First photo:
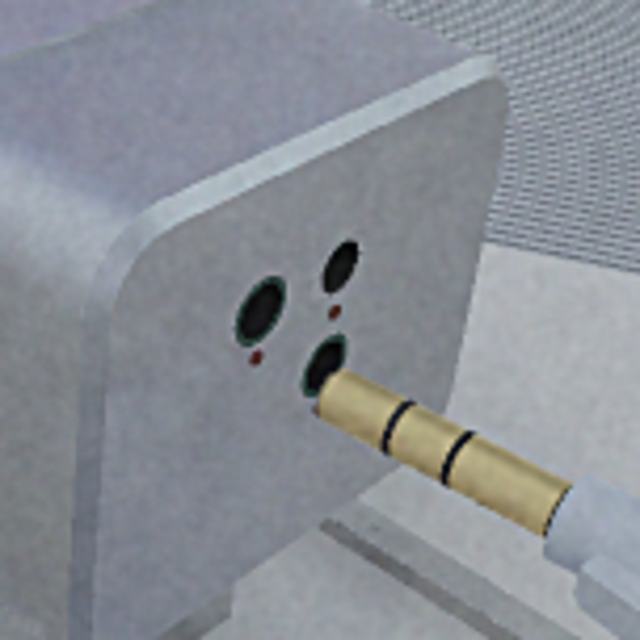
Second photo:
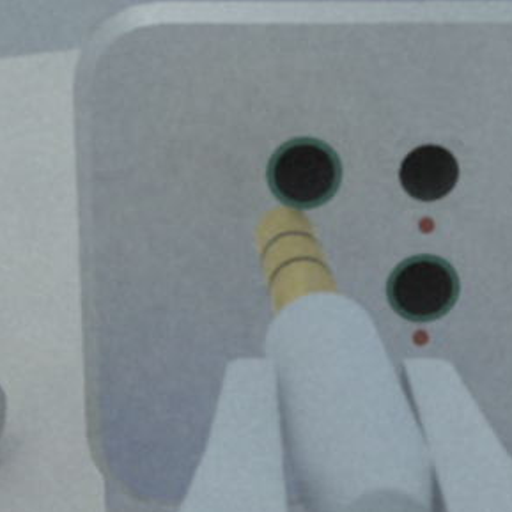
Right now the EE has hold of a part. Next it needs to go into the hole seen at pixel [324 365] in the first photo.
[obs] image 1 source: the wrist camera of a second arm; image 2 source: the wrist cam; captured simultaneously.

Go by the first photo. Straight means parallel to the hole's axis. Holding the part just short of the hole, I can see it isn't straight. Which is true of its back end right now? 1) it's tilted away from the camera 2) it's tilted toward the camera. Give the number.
1
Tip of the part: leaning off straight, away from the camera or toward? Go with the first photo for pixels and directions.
Toward
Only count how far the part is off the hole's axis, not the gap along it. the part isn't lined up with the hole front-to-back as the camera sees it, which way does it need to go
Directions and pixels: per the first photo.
back, away from the camera
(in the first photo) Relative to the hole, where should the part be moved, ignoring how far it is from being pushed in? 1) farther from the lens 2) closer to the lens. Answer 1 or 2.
1
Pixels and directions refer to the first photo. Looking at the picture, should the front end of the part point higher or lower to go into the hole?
higher
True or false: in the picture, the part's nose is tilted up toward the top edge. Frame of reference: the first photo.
False
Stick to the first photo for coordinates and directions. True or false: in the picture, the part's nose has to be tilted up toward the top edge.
True
